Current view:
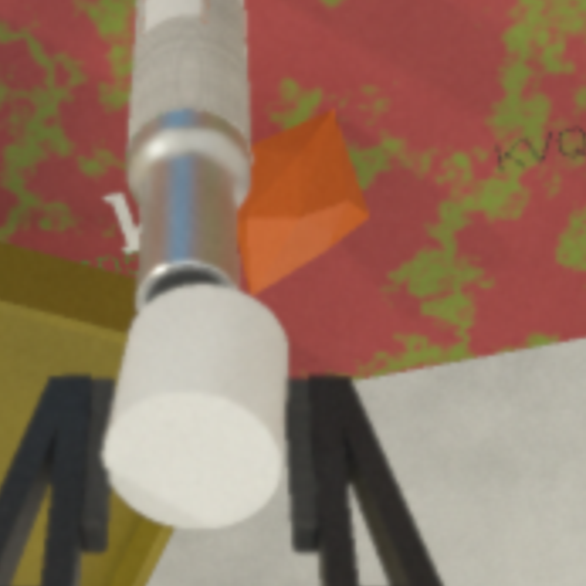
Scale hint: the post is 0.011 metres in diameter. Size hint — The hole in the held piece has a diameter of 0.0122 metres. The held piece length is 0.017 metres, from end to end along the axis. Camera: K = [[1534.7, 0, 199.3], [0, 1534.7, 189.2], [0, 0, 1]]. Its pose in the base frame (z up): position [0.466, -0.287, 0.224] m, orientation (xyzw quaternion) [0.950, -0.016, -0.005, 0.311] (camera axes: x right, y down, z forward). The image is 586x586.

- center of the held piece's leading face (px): (208, 349)
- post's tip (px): (188, 303)
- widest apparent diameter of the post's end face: 103 px
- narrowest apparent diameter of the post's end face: 78 px
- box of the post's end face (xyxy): [136, 263, 239, 341]
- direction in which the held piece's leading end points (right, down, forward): [0.09, -0.51, 0.86]
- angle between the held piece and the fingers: 7 degrees
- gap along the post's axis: 7 mm
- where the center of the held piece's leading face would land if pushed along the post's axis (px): (208, 303)
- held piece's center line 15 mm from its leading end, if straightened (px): (208, 456)
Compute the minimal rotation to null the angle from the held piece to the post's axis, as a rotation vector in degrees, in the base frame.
[6, 5, 0]
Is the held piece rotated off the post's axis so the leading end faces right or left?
right
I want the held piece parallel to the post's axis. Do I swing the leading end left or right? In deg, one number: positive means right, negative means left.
-5
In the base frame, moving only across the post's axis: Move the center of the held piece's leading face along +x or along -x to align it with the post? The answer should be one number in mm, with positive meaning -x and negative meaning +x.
2
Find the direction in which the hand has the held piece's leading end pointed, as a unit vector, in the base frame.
[0.09, -0.10, -0.99]
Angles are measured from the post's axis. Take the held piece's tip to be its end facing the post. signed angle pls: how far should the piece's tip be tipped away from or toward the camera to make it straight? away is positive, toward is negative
-5°
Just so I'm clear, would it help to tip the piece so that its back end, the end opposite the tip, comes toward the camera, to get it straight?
No
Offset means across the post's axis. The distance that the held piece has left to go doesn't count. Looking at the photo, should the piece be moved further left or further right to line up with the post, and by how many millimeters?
Further left, 2 mm
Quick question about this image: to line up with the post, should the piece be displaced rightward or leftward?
It should be displaced leftward.
